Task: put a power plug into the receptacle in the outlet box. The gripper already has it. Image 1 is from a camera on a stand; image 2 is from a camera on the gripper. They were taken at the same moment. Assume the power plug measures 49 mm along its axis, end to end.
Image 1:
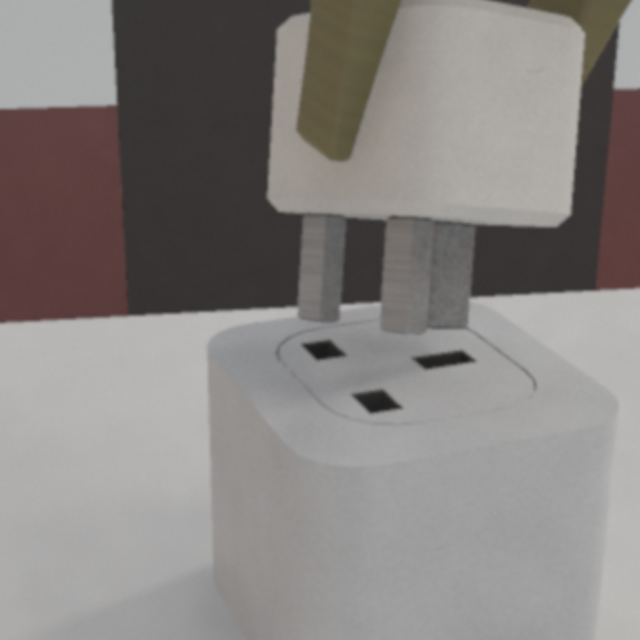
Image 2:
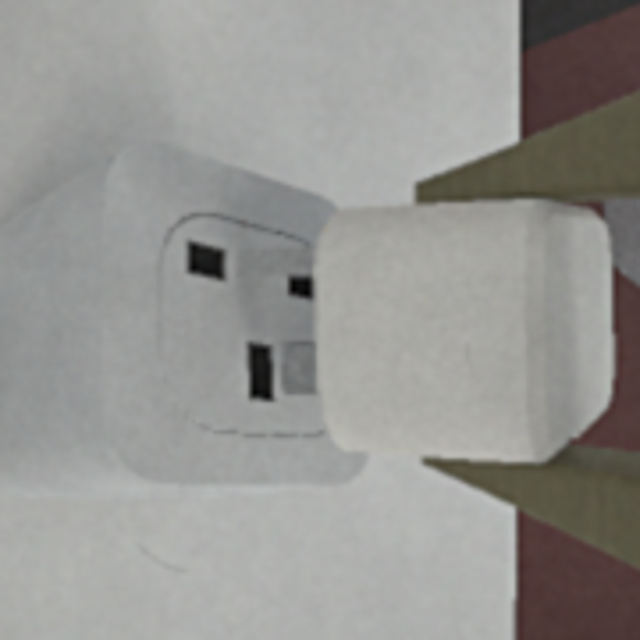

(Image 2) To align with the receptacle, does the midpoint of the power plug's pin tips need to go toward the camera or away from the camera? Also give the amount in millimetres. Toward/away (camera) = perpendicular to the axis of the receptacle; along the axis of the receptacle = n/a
away, 0.2 mm
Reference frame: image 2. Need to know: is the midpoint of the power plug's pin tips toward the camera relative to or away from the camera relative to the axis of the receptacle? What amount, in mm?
toward, 0.2 mm
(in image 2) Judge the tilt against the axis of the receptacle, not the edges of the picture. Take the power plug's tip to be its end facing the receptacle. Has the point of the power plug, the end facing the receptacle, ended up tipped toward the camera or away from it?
Toward the camera
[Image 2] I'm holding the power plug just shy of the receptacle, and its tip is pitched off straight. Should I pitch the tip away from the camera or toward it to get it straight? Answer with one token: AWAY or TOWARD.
AWAY
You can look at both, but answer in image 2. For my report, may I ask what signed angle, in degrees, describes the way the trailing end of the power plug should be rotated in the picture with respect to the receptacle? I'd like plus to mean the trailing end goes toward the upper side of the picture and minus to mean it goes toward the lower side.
+14.4°
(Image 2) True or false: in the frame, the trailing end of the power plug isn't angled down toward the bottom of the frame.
False
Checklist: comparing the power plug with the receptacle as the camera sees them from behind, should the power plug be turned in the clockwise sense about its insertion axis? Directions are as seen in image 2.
Yes
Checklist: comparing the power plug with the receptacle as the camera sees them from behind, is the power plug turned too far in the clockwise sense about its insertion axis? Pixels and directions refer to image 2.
No
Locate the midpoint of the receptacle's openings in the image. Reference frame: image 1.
(402, 366)
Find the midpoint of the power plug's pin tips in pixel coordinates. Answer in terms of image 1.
(405, 327)
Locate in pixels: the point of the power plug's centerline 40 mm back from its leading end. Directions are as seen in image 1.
(423, 75)
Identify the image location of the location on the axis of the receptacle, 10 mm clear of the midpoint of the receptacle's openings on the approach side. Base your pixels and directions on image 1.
(404, 308)
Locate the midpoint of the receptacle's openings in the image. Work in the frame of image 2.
(259, 327)
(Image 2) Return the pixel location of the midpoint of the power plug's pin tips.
(286, 321)
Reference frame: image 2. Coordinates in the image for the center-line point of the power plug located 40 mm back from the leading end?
(525, 322)
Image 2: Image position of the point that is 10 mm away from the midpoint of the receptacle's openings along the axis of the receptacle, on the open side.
(300, 315)
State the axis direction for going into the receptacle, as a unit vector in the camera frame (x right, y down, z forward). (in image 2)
[-0.81, 0.25, 0.54]
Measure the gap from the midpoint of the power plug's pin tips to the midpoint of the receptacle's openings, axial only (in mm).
6.7 mm
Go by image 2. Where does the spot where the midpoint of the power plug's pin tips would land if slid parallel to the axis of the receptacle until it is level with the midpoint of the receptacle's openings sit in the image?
(258, 329)
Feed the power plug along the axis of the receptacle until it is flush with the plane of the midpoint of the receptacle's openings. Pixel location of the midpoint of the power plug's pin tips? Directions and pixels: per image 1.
(404, 366)
